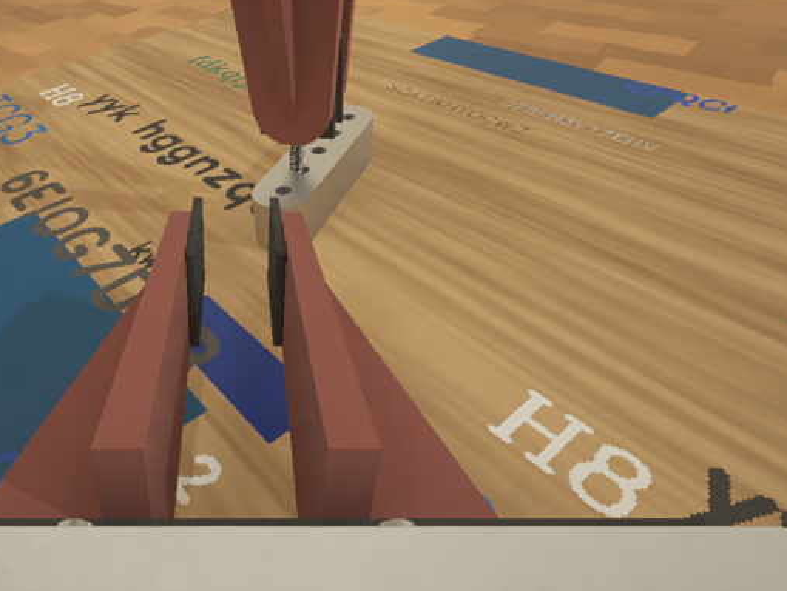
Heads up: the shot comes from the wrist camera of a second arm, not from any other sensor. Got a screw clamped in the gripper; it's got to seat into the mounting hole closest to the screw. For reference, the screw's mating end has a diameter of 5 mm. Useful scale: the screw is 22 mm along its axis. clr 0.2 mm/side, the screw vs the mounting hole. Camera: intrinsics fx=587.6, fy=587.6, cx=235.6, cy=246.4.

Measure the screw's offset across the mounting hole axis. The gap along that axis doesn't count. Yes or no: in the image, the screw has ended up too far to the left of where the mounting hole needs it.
Yes
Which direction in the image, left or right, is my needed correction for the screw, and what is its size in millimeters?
Right, 2 mm
